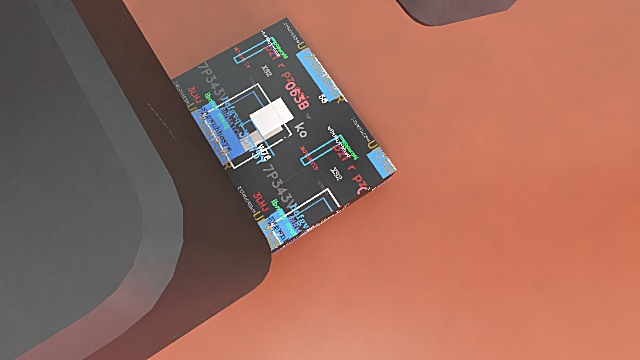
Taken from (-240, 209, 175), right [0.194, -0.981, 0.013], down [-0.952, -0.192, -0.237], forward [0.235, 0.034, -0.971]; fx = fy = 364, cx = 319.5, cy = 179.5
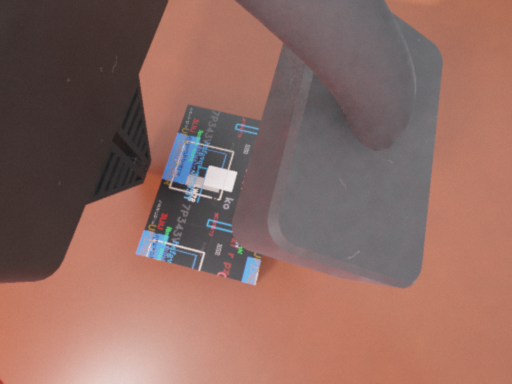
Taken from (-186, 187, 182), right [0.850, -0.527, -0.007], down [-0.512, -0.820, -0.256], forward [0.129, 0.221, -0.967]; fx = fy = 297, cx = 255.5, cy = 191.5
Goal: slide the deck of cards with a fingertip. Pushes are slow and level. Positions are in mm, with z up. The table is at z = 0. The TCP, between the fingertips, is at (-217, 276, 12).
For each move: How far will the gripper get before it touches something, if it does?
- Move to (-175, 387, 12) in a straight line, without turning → All the way
